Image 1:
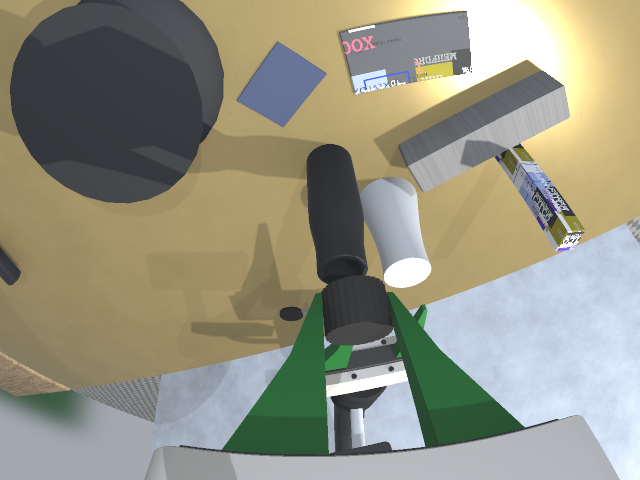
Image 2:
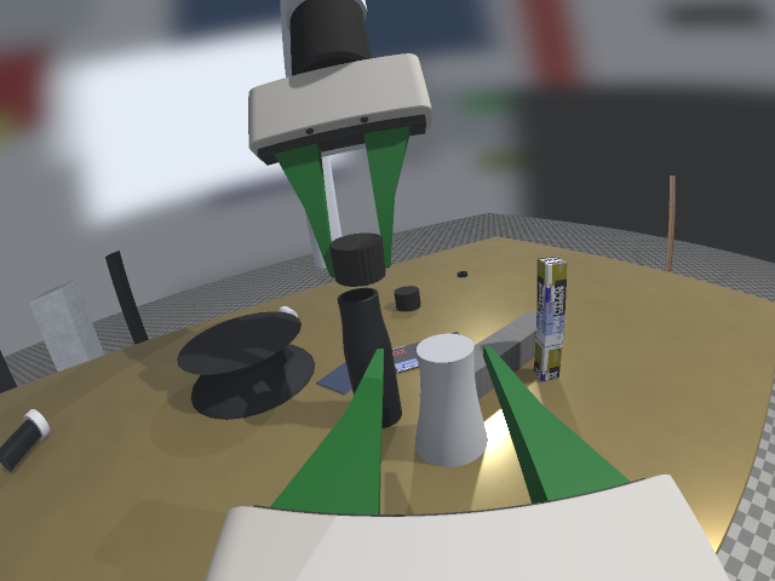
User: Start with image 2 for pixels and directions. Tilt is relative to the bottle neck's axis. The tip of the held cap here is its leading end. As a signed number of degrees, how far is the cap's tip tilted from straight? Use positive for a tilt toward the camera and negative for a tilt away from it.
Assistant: -7.4°

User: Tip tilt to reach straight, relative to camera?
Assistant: 7.4° toward the camera.

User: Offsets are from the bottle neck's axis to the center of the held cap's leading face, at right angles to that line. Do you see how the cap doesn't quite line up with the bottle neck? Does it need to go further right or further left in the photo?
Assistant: It needs to go further left.

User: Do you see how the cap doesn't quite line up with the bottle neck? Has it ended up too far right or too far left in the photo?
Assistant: It's ended up too far right.
